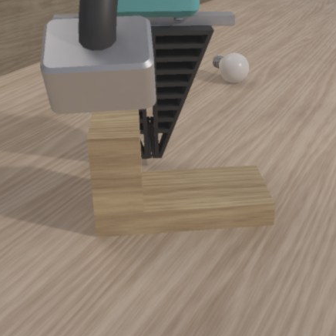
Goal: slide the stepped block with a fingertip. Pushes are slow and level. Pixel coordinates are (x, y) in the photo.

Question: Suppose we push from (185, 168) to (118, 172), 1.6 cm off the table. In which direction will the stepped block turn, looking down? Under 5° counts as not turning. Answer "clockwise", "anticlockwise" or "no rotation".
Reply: anticlockwise
